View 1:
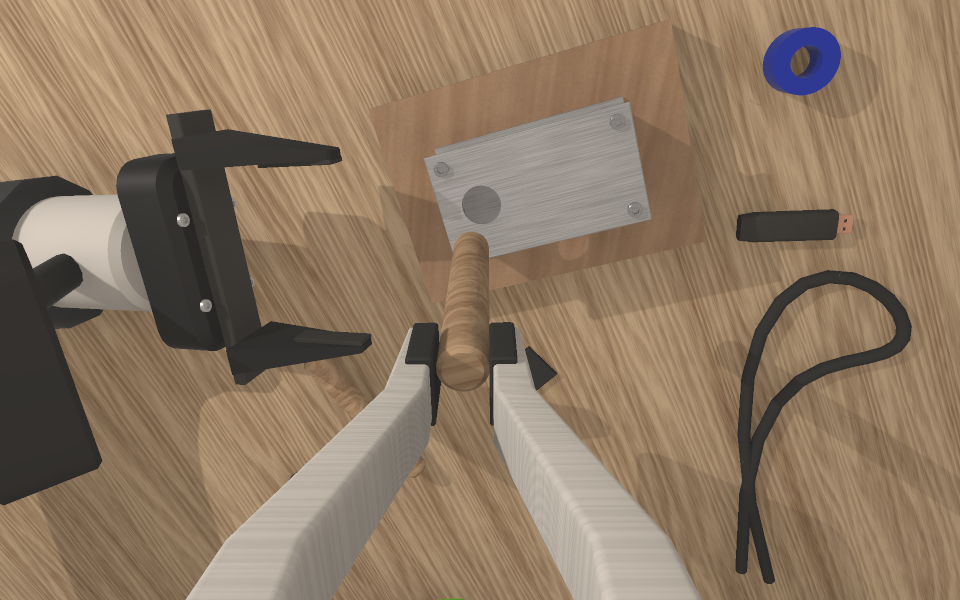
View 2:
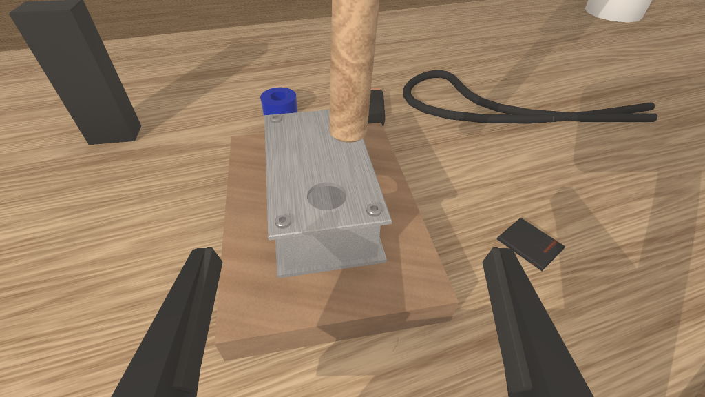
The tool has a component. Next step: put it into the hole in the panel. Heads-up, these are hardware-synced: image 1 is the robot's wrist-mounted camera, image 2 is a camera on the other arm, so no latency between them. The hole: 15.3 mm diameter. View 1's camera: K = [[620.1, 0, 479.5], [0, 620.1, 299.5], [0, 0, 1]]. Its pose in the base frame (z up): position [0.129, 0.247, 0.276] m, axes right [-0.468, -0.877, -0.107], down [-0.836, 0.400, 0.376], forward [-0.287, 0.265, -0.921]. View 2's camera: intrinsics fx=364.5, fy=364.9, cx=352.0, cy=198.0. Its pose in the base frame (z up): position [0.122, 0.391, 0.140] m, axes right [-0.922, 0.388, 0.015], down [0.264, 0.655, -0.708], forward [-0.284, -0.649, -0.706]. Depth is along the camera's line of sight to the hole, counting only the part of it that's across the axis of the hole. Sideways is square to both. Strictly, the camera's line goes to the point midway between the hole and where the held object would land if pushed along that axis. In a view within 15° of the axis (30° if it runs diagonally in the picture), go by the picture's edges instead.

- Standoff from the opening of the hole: 29 mm
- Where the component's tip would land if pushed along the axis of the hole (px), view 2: (347, 198)
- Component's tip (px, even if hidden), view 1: (471, 247)
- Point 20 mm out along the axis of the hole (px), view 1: (475, 218)
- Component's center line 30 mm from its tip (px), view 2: (353, 38)
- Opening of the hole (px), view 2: (326, 195)
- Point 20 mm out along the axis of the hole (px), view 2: (324, 154)
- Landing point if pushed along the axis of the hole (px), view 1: (480, 225)
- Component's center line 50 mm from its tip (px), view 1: (467, 307)

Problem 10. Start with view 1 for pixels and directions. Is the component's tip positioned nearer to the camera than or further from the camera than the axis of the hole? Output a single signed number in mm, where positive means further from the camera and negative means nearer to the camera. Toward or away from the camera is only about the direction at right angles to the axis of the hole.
8
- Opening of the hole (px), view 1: (481, 205)
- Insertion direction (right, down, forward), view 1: [0.11, -0.38, 0.92]
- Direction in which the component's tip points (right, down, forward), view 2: [-0.06, 0.77, 0.64]

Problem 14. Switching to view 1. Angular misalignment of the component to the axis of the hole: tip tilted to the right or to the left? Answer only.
Left
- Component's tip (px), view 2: (347, 134)

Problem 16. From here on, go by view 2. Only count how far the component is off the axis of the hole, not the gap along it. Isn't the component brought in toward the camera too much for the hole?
Yes

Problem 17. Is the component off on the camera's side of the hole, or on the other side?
the camera's side
